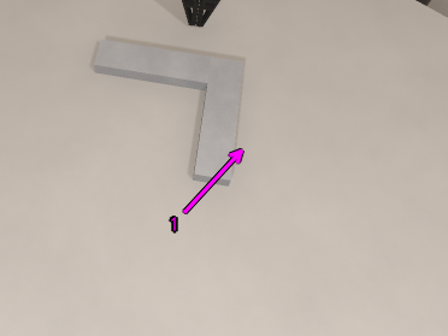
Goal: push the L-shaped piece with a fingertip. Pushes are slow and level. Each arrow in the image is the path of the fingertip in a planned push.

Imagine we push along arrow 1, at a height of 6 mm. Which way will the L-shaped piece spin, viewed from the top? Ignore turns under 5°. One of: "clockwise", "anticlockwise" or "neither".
anticlockwise
